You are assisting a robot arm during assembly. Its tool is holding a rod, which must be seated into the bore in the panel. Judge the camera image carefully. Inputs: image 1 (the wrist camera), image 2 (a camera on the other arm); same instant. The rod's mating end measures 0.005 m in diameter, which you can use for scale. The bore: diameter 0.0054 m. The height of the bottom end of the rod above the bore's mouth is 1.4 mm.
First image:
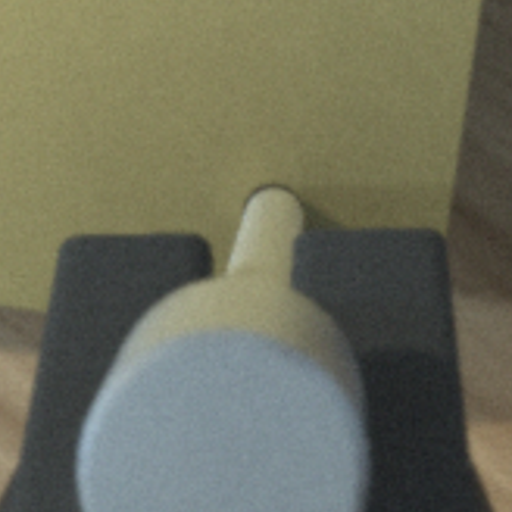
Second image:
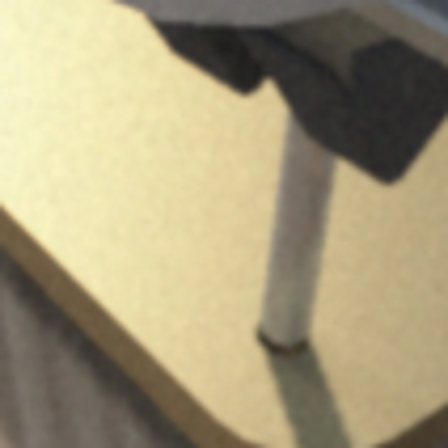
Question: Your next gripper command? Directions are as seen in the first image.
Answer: It's lined up and straight, so guide it straight in.

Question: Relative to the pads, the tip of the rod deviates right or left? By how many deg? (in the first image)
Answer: 0°
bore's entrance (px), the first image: (273, 214)
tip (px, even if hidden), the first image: (274, 216)
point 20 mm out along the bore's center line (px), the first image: (264, 256)
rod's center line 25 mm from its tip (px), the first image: (263, 273)
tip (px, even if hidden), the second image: (285, 326)
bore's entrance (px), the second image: (282, 334)
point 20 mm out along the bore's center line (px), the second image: (302, 195)
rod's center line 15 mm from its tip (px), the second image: (300, 223)
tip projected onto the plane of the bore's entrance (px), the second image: (283, 335)
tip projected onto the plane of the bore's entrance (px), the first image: (274, 213)

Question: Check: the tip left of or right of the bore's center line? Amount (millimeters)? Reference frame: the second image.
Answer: 0.1 mm right
